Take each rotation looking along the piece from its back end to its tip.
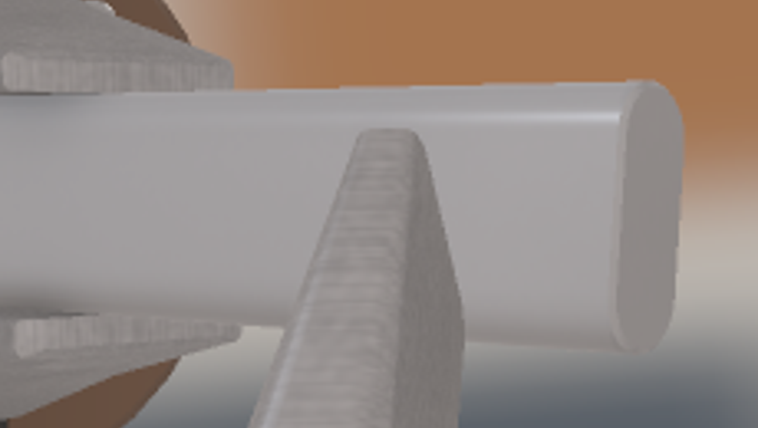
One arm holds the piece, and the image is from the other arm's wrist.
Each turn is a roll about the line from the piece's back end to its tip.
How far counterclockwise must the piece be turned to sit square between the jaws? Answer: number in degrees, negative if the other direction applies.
-7
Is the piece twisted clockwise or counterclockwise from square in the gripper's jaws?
counterclockwise
